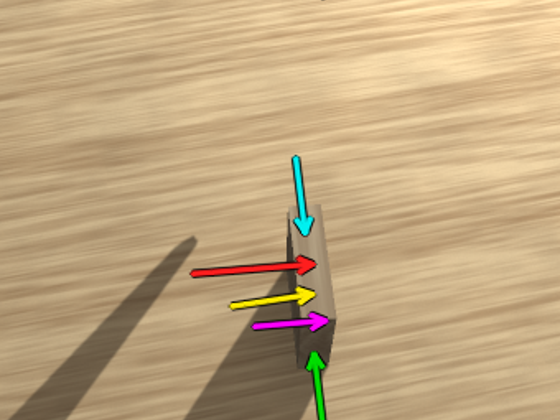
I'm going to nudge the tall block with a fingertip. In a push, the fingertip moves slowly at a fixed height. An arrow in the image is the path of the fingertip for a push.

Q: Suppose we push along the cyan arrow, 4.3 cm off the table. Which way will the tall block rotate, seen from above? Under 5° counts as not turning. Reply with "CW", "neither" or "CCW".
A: neither
